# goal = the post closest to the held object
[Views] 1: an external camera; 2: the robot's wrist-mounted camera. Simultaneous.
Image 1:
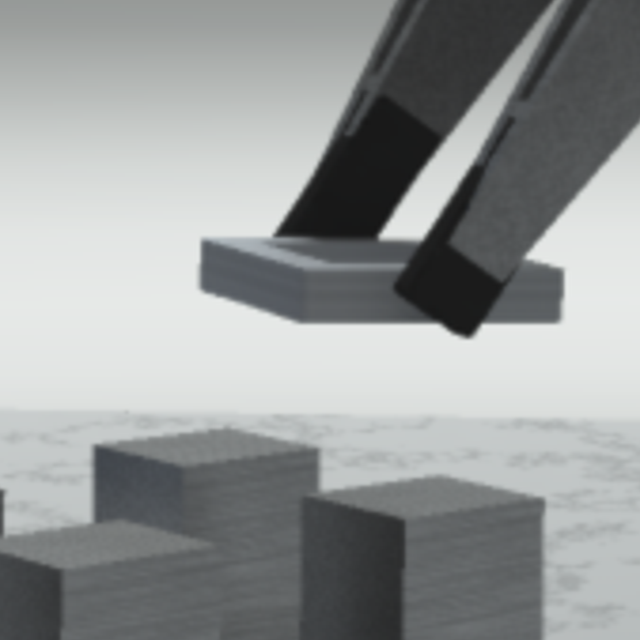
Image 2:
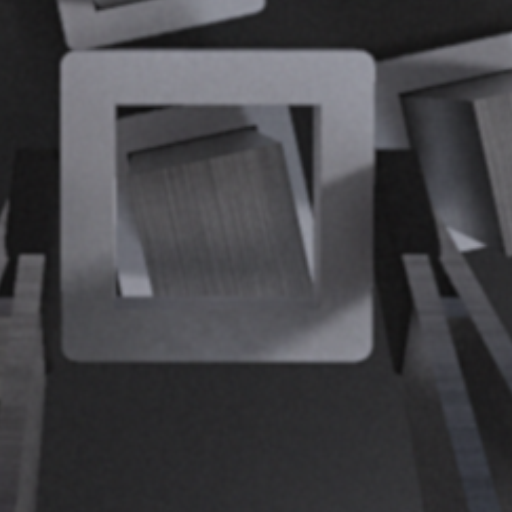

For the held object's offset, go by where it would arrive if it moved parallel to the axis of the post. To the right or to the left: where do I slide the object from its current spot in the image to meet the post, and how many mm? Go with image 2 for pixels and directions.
To the right, 2.1 mm
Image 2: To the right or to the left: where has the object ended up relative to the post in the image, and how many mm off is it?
To the left, 2.1 mm
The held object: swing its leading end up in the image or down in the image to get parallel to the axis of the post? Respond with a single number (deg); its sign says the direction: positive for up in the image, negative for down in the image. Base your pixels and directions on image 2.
-3.4
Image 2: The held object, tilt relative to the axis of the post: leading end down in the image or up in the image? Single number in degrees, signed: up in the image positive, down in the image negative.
3.4
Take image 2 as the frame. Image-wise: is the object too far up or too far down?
Too far up
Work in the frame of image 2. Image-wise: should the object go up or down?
Down
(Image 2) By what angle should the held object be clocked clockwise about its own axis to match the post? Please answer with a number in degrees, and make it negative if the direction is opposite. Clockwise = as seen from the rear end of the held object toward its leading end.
-12.4
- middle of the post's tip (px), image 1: (423, 496)
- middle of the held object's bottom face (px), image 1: (378, 306)
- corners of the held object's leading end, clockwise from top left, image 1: (193, 289), (447, 289), (566, 323), (302, 324)
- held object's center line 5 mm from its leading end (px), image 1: (380, 265)
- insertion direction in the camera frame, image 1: [-0.01, 1.00, -0.02]
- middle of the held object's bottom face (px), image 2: (214, 198)
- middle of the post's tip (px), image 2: (221, 237)
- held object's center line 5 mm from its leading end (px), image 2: (216, 205)
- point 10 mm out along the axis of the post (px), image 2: (225, 247)
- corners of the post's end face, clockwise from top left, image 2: (126, 176), (282, 142), (316, 298), (160, 332)
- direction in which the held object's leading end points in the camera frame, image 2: [0.00, -0.06, 1.00]
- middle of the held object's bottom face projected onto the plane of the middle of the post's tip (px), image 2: (205, 182)
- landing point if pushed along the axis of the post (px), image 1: (375, 504)
